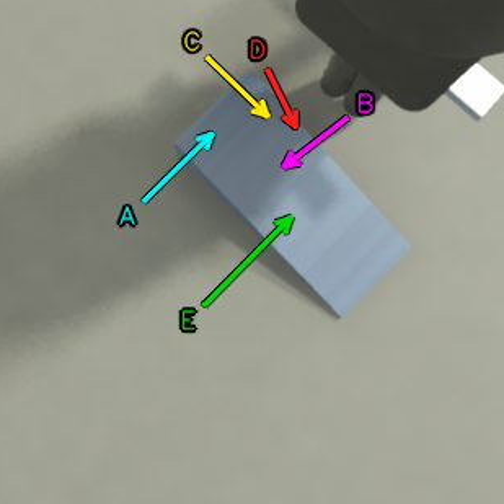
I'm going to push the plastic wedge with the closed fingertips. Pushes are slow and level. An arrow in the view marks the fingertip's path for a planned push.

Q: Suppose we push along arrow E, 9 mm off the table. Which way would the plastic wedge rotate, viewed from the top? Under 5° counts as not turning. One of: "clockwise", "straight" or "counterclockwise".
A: counterclockwise
